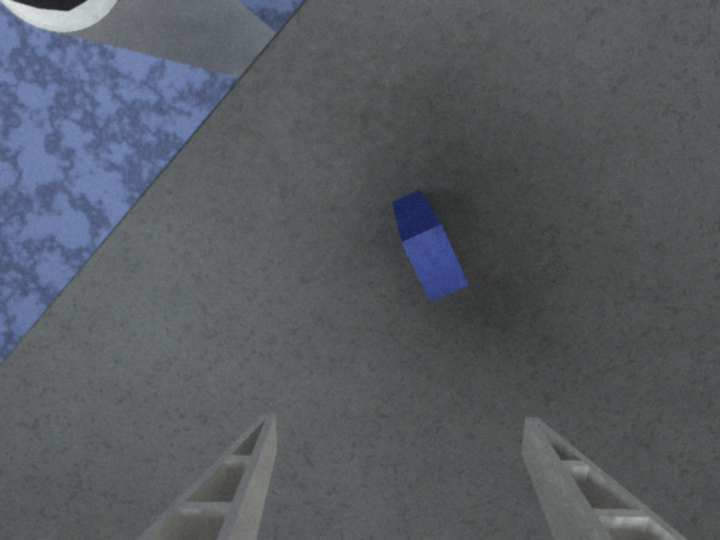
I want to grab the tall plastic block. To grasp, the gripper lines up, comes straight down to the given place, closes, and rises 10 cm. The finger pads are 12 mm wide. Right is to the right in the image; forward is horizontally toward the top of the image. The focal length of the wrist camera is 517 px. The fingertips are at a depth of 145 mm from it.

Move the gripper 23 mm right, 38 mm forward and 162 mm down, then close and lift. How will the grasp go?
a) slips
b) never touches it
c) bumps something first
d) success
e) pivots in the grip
a
